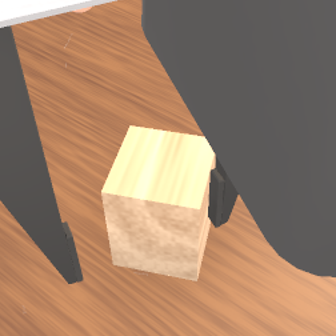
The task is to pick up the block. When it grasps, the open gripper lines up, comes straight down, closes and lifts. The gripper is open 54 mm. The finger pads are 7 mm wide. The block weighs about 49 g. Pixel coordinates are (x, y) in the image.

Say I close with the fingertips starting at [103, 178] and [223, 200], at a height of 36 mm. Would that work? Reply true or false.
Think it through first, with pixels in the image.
Way in: clear.
The fingers overlap it by 16 mm from their tips.
Width at the pads: 39 mm
Once gripped, the pads press on it head-on.
Weight: about 49 g
Center of mass: [163, 203], 1 mm horizontally from the middle of where it's gripped
The pads can hold that.
Answer: true
